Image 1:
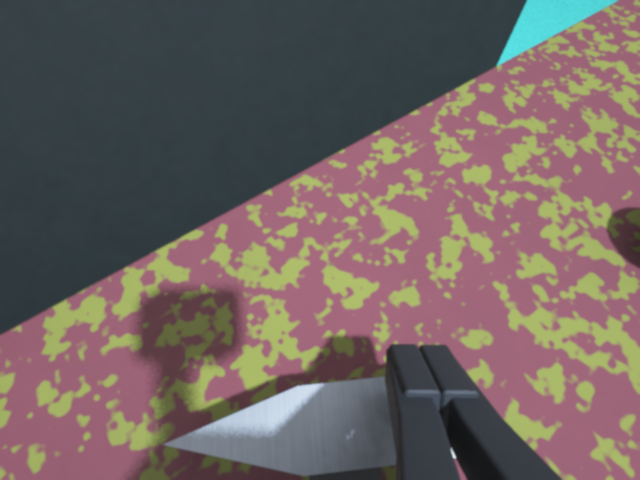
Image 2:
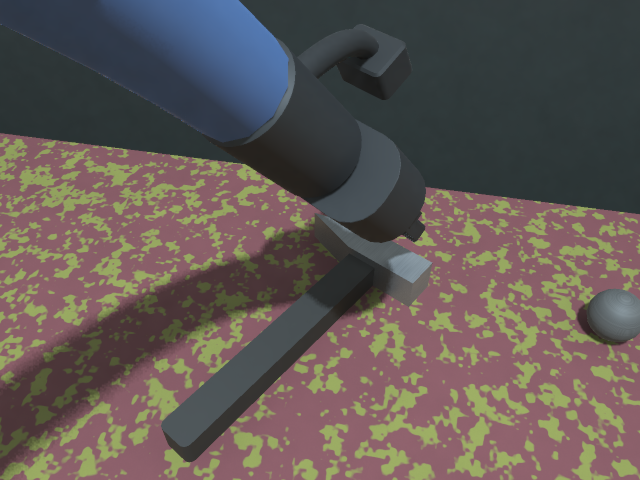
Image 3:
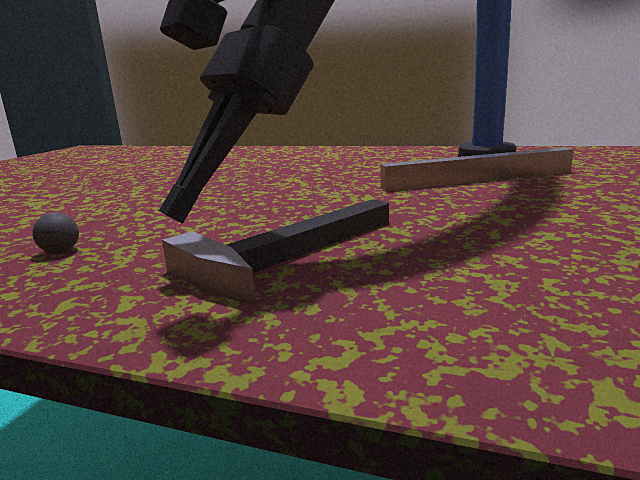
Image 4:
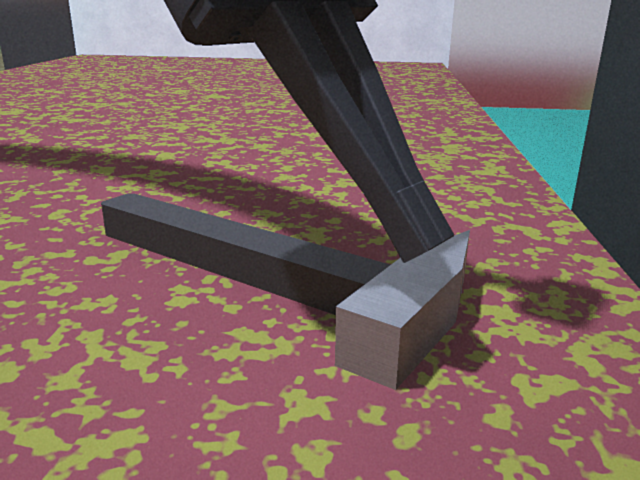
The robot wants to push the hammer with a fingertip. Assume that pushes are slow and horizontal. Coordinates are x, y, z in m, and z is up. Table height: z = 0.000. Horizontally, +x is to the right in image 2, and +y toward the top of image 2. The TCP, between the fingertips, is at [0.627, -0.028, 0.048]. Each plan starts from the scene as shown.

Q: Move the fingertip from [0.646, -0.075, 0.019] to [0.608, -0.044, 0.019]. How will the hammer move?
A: It slides along with almost no turn.

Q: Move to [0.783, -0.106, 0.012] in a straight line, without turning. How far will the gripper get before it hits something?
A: About 0.130 m

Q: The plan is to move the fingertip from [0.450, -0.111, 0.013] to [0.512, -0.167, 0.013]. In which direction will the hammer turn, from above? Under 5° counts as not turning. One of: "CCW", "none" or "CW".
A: CCW
